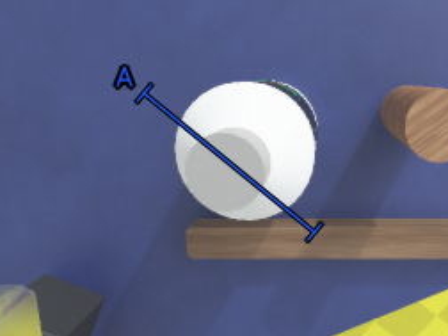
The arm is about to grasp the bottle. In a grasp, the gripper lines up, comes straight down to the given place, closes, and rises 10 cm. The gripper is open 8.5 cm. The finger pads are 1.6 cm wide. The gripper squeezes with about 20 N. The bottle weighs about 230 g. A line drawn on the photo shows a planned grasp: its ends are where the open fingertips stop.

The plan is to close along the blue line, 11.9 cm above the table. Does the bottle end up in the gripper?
Yes.
